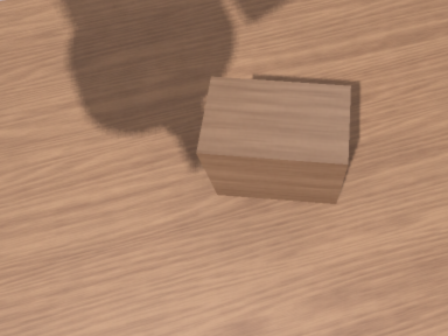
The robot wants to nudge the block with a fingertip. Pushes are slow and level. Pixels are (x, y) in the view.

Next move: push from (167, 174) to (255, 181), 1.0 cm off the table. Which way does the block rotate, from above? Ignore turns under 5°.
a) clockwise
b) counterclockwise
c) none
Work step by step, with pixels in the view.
In the view, it goes mostly right.
The center of mass is at (278, 145). Projected to the push's height, it's at (279, 158).
The push's line passes below the center of mass.
Pushing right, below the center of mass, turns it counterclockwise.
Answer: b
